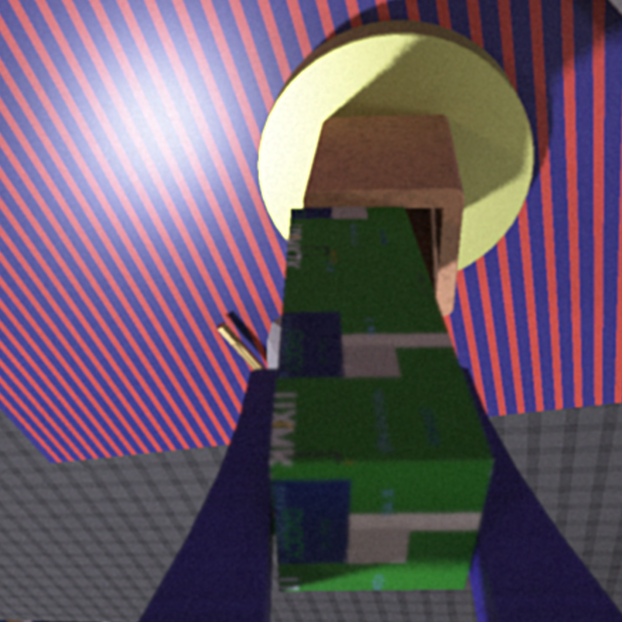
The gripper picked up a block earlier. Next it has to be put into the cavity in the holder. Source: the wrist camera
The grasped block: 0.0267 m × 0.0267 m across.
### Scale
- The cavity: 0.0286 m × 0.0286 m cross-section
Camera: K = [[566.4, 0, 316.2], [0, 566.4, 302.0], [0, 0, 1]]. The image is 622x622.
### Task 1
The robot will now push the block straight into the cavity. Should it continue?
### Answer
Not yet. Tilt the block's back end 6° left and 7° away from the camera, pivoting on its leading end. Turn it 3° counterclockwise, as seen from its back end. Move the block 8.9 mm right and 1.8 mm away from the camera. Then push it straight in.
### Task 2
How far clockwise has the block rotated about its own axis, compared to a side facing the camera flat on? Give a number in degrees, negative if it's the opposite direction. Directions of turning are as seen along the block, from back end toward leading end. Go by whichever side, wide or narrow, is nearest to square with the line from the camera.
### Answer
7
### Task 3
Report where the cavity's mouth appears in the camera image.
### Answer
[381, 258]
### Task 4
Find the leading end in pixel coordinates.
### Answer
[346, 257]
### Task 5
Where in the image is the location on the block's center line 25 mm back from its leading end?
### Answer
[352, 313]
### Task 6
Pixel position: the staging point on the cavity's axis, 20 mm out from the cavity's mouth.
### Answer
[380, 308]
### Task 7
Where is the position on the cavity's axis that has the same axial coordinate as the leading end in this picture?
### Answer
[381, 265]
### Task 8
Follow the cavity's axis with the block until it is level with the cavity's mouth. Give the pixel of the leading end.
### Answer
[346, 250]
